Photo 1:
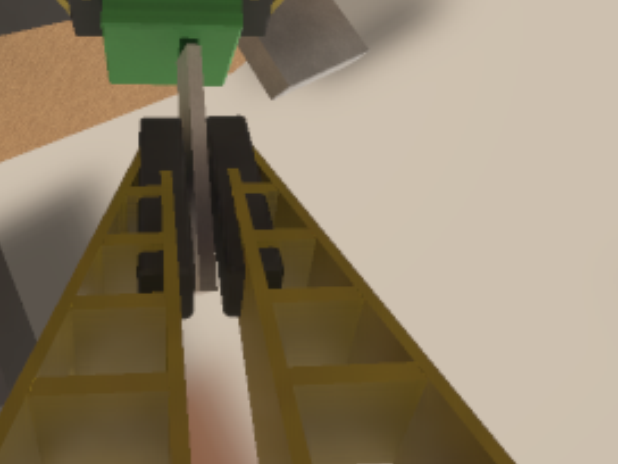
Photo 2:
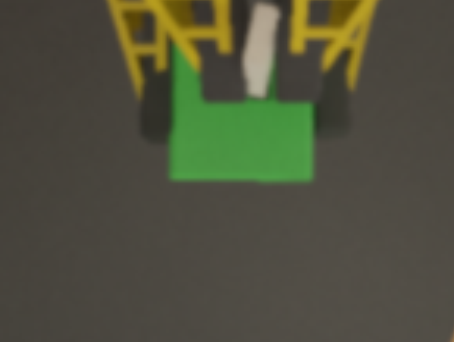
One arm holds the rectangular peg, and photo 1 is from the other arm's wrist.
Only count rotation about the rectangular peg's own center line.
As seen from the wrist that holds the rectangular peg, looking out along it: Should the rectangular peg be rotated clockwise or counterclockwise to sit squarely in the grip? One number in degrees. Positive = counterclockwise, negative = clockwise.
13
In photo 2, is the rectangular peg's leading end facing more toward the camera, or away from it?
away
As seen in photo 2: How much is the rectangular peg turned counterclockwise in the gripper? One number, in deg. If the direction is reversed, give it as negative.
-13
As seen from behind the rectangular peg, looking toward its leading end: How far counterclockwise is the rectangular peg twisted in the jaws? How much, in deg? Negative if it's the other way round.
-13
